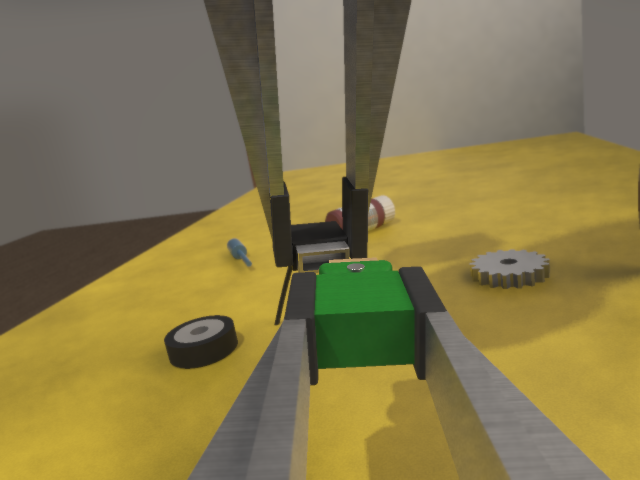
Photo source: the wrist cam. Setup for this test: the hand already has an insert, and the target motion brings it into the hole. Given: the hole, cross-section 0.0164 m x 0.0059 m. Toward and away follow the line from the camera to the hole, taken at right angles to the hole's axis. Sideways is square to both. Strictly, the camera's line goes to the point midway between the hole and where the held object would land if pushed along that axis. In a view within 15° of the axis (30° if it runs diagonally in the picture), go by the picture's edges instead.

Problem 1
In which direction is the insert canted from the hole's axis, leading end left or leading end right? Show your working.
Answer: Leading end at [353, 266]
50 mm back along its center line: [364, 336]
If it were straight, that would be at [398, 334]
The difference has a component of 29.9 px left
At about 4.19 px/mm, that's 29.9 / 4.19 = 7.1 mm
Its tail end leans asin(7.1 / 50) = 8° that way, so its leading end points right
Answer: Right
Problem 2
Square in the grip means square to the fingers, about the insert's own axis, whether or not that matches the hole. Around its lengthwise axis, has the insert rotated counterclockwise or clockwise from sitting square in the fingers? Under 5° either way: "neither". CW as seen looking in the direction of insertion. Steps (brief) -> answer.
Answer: Across its leading end, its midline runs from [330, 267] to [375, 264]
Square in the fingers, that would run from [330, 267] to [375, 264]
So it's rolled about 0°
Answer: neither
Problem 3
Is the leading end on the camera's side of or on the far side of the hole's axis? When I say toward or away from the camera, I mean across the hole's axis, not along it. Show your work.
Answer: Leading end at [353, 266], hole at [324, 261]
Gap along the axis ≈ 19.9 mm
Pushed straight in, it lands at [341, 248]
Its miss has a component of 2.5 px towards the camera
Scale that way ≈ 2.49 px/mm
Offset = 2.5 / 2.49 = 1.0 mm
Answer: Camera's side
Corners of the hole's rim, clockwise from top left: [302, 256], [345, 252], [346, 266], [303, 271]
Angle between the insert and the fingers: 0°
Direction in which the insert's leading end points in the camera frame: [-0.01, -0.27, 0.96]
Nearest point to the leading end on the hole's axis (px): [333, 280]
